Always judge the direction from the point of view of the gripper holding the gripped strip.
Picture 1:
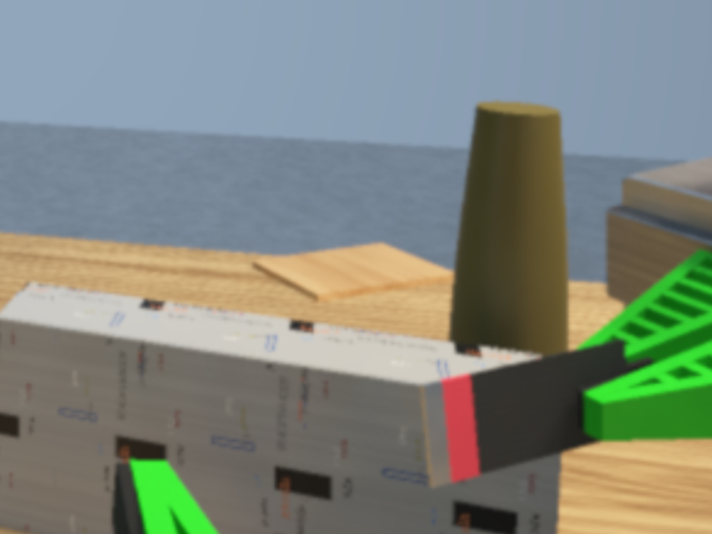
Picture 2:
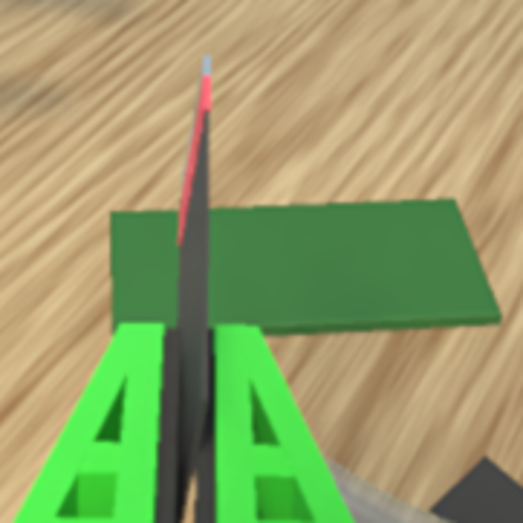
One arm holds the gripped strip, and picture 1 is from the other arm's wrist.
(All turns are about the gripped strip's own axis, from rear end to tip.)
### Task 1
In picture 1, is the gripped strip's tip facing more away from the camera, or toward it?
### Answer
toward
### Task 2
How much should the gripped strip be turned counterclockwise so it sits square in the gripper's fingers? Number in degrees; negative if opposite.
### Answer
8
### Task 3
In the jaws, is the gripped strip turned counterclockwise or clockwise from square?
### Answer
clockwise
